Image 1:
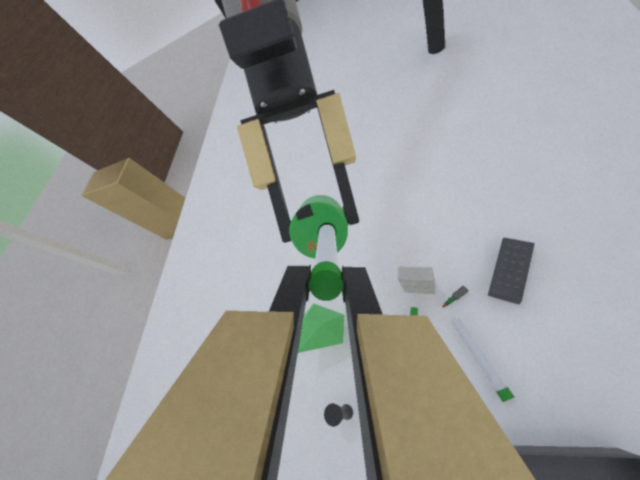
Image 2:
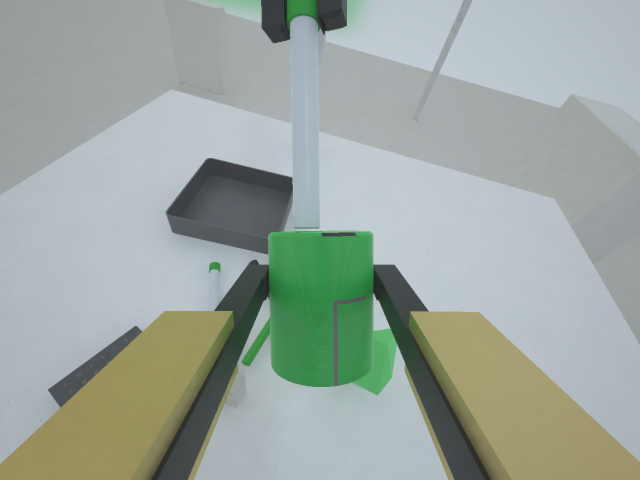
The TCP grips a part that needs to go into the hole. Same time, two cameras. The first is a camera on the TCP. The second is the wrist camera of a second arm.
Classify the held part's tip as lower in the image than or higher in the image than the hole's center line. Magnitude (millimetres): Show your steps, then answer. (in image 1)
Leading end at (327, 232), hole at (327, 231)
Gap along the axis ≈ 1.4 mm
Pushed straight in, it lands at (327, 231)
Its miss has a component of 0.1 px down in the image
Scale that way ≈ 1.15 px/mm
Offset = 0.1 / 1.15 = 0.1 mm
=> 0.1 mm lower
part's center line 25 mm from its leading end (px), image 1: (326, 239)
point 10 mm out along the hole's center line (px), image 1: (327, 234)
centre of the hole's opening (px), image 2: (306, 231)
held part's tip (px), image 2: (306, 228)
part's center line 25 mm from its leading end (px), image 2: (306, 177)
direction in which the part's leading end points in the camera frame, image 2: [0.01, 1.00, 0.05]
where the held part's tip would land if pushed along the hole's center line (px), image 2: (306, 231)
